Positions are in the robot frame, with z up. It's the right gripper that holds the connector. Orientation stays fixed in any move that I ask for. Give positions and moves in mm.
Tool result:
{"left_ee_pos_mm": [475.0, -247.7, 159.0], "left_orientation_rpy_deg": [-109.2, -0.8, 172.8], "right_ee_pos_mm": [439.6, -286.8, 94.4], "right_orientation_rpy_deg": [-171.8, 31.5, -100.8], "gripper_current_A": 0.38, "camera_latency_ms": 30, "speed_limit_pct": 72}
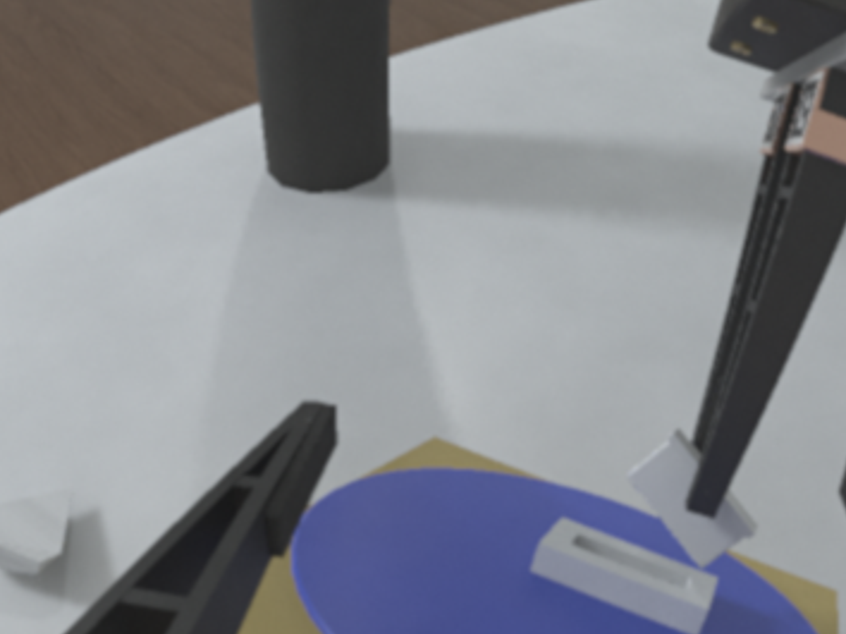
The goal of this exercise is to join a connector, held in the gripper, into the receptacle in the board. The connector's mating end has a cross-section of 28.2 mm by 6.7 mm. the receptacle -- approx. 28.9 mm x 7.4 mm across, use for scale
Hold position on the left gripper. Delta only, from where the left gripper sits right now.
[0.0, 0.0, 0.0]
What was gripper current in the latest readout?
0.38 A
